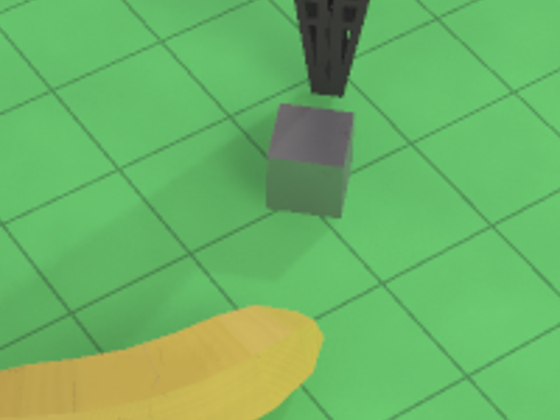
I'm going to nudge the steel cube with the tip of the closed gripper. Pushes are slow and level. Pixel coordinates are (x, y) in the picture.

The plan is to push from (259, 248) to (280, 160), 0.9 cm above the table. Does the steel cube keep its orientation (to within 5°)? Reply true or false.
false
